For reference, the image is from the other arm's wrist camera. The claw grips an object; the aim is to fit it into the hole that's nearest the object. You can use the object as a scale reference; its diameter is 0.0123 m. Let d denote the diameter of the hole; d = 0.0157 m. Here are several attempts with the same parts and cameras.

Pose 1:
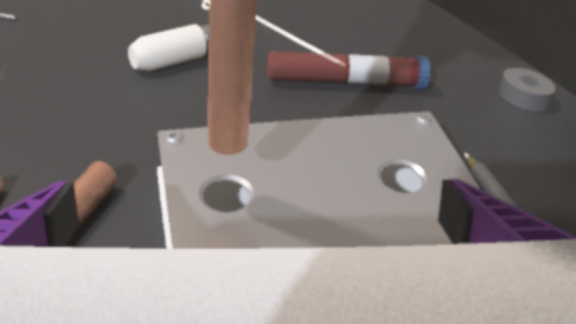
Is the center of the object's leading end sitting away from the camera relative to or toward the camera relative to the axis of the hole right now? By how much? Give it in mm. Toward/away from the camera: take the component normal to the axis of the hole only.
0.0 mm
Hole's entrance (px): (226, 193)
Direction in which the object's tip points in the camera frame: [-0.06, 0.73, 0.68]
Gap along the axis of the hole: 20.6 mm

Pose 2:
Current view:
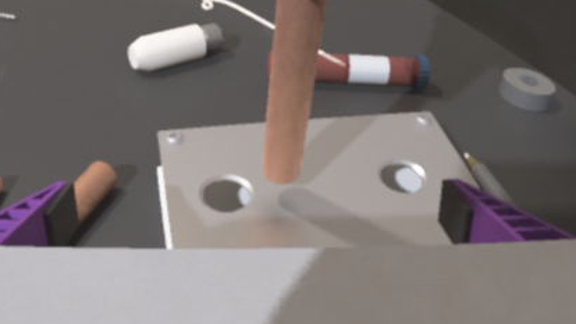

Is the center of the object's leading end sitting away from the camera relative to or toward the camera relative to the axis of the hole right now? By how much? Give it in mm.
Away, 2.3 mm
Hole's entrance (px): (226, 193)
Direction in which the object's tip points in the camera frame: [-0.06, 0.64, 0.76]
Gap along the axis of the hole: 8.8 mm

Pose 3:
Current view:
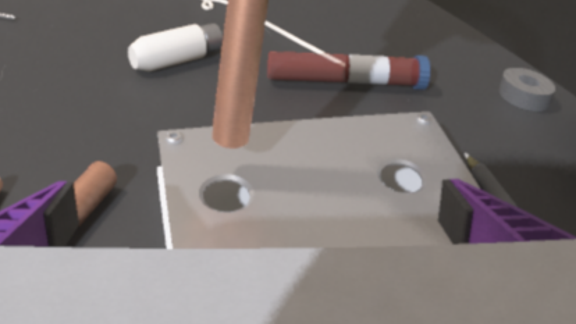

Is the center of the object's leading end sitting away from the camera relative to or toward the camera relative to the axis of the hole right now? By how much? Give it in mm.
Away, 11.9 mm
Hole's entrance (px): (226, 193)
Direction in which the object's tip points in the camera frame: [-0.13, 0.88, 0.45]
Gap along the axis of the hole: 11.9 mm

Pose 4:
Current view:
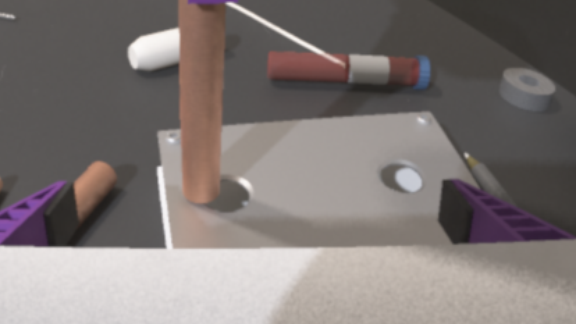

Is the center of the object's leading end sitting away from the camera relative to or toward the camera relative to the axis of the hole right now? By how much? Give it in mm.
Toward, 0.4 mm
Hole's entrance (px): (226, 193)
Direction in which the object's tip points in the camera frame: [-0.06, 0.74, 0.67]
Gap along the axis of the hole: 0.2 mm

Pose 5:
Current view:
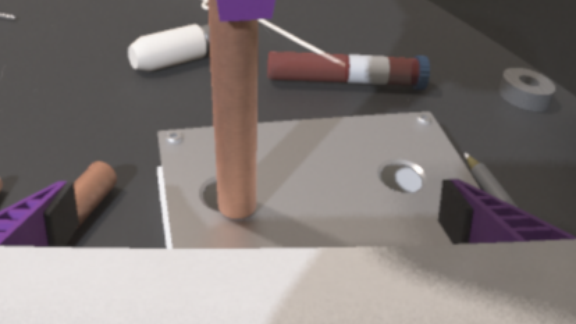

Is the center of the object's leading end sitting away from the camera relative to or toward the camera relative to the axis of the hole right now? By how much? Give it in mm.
Toward, 6.8 mm
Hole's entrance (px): (226, 193)
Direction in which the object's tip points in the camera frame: [-0.01, 0.72, 0.70]
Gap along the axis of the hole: 0.4 mm

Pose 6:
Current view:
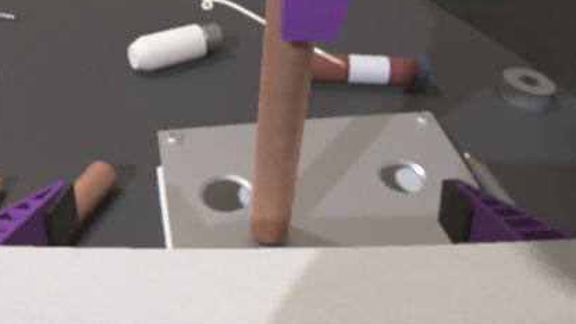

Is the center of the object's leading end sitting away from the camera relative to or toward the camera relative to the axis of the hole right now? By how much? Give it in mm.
Toward, 16.1 mm
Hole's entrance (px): (226, 193)
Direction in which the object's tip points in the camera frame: [-0.06, 0.73, 0.68]
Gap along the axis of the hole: 0.2 mm

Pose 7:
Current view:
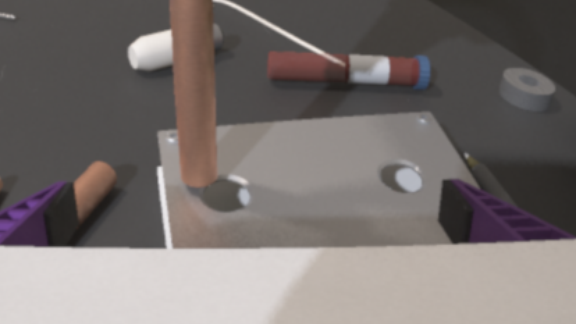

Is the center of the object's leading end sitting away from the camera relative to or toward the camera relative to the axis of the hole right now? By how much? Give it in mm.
Away, 4.5 mm
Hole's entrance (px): (226, 193)
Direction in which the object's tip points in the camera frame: [-0.01, 0.82, 0.57]
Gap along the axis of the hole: 1.9 mm

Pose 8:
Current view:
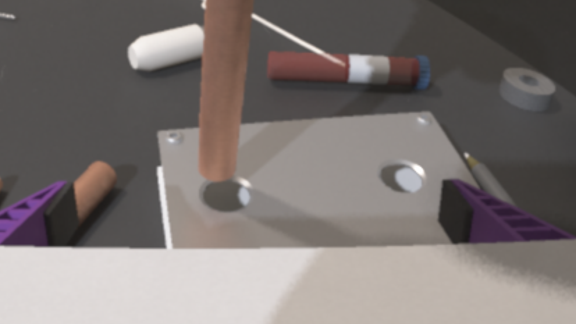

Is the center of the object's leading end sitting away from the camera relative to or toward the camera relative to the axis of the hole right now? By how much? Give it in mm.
Away, 2.8 mm
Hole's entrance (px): (226, 193)
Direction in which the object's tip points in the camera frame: [-0.10, 0.68, 0.73]
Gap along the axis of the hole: 7.5 mm
